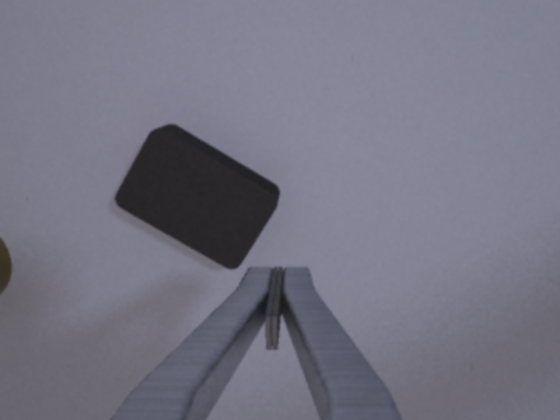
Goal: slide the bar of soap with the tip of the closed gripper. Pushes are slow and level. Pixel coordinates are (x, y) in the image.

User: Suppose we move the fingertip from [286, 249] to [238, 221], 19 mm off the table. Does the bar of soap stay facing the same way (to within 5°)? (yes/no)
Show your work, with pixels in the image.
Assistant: In the image, it goes mostly left.
The center of mass is at [201, 195]. Projected to the push's height, it's at [198, 198].
The push's line passes through the center of mass.
Pushing left, through the center of mass, slides it with almost no turn.
Answer: yes
